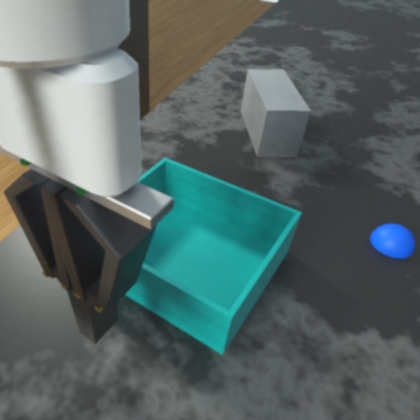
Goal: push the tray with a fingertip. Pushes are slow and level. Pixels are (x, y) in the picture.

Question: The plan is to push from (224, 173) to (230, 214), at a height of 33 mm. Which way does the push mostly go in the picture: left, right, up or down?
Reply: down

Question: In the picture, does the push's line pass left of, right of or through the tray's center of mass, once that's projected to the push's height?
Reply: Right of it

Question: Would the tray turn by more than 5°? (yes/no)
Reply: yes
